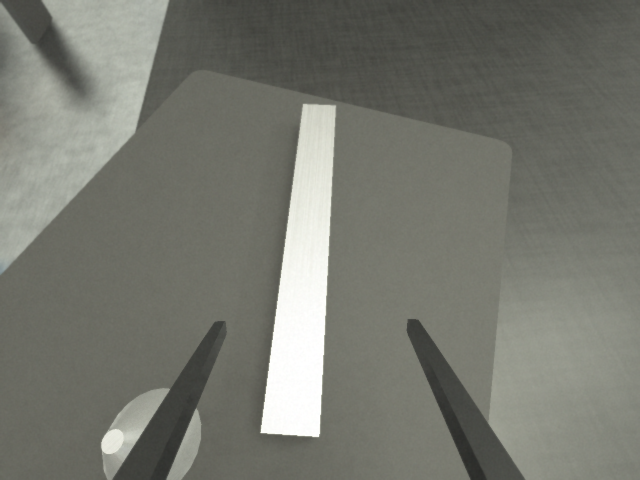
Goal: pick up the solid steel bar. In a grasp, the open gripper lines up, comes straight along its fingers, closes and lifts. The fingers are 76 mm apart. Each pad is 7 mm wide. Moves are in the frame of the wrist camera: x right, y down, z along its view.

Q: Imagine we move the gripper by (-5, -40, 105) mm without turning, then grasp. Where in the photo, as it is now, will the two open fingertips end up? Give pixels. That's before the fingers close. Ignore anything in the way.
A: (259, 235) and (362, 234)

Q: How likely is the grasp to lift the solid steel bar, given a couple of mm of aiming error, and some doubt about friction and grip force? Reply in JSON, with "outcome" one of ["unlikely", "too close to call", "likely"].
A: {"outcome": "too close to call"}

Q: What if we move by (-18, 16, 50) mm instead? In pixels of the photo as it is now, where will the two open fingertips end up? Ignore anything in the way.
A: (220, 331) and (352, 330)

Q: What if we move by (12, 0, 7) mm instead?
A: (257, 322) and (429, 320)

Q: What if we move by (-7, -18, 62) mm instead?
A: (243, 269) and (368, 268)
